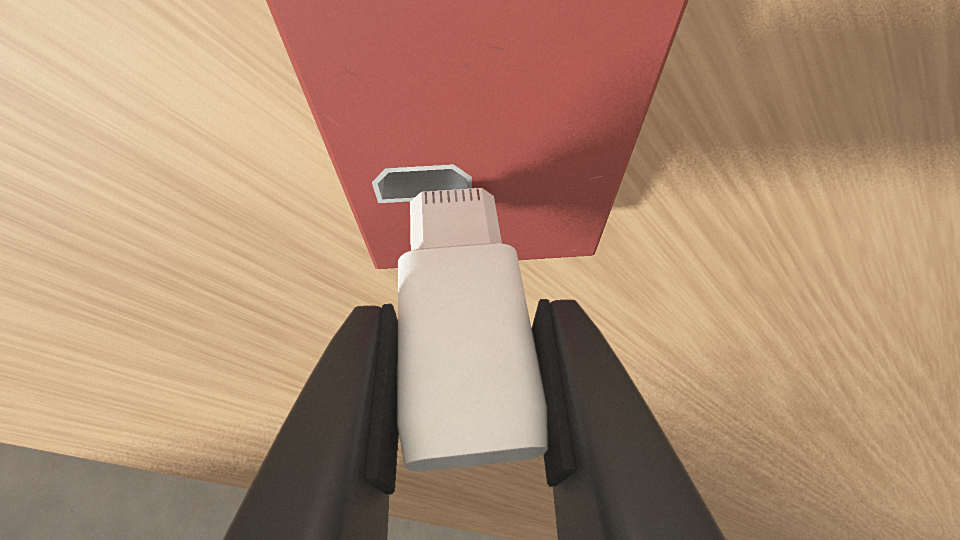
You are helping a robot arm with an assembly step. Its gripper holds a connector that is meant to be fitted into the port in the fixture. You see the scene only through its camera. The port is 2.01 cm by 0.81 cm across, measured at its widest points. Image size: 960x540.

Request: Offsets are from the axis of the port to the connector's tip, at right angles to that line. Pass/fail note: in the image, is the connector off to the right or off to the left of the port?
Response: Off to the right
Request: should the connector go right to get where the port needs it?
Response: no
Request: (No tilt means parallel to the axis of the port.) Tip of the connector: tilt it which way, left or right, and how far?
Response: 2° to the right
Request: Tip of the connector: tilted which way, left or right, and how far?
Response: 2° to the left
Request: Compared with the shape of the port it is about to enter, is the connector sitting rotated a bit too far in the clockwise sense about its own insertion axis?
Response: Yes
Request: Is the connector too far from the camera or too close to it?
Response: Too far from the camera, by 3.0 mm.
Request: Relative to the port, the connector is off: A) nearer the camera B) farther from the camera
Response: B
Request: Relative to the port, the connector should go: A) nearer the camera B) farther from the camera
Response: A
